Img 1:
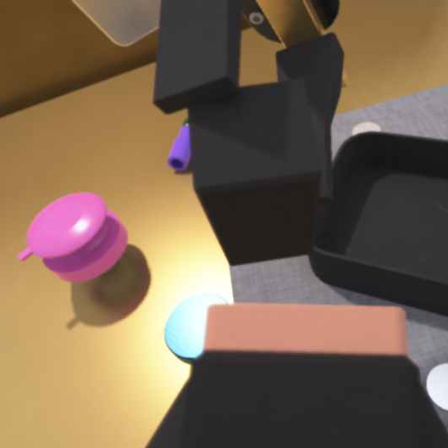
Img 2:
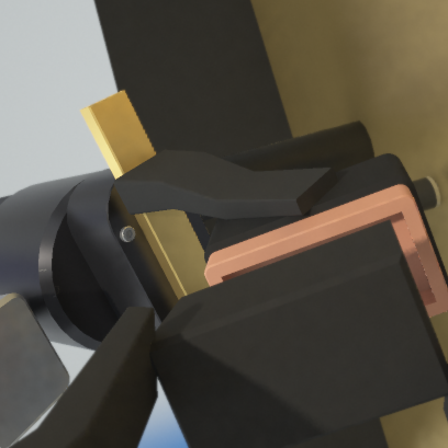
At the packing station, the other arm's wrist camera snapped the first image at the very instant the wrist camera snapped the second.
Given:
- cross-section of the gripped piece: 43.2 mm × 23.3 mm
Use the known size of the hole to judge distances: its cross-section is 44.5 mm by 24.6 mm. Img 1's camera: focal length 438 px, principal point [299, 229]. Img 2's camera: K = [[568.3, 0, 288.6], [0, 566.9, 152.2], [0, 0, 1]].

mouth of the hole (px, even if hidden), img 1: [304, 332]
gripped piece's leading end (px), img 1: [266, 230]
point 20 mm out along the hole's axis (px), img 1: [306, 242]
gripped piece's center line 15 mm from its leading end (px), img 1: [258, 173]
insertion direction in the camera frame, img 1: [-0.03, 0.92, -0.38]
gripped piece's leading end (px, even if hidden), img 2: [306, 312]
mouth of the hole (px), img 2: [328, 289]
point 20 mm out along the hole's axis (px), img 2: [333, 340]
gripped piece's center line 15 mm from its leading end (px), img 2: [300, 347]
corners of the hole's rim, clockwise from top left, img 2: [220, 277], [402, 211], [436, 301], [262, 360]
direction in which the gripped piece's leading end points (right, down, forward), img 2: [0.09, -0.11, 0.99]
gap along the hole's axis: 21.8 mm
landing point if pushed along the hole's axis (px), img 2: [305, 260]
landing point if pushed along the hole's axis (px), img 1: [260, 329]

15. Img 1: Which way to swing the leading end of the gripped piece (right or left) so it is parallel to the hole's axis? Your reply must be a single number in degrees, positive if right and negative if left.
-10

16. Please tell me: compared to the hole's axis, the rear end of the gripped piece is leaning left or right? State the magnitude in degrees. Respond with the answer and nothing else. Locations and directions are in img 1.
10° left

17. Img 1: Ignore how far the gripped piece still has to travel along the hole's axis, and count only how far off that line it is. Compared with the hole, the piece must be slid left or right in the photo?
Right

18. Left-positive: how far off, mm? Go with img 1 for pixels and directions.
9.1 mm

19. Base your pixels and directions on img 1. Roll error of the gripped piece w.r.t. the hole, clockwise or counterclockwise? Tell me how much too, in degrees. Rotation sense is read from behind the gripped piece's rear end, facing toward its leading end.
1° counterclockwise

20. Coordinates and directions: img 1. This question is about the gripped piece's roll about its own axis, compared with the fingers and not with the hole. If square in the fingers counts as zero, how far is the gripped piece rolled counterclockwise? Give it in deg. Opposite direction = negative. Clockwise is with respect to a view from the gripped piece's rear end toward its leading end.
24

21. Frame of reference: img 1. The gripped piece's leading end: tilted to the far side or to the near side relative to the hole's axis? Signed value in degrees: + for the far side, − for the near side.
-1

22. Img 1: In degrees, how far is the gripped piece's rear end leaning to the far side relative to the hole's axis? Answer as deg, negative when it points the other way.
1

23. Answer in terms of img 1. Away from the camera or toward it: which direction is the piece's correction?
Away from the camera.

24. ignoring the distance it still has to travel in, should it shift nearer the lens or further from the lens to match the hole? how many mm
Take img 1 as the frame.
further from the lens, 1.7 mm

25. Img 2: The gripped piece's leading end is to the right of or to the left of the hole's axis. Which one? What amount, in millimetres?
5.0 mm left

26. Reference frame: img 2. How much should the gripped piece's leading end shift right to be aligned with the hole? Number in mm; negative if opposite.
5.0
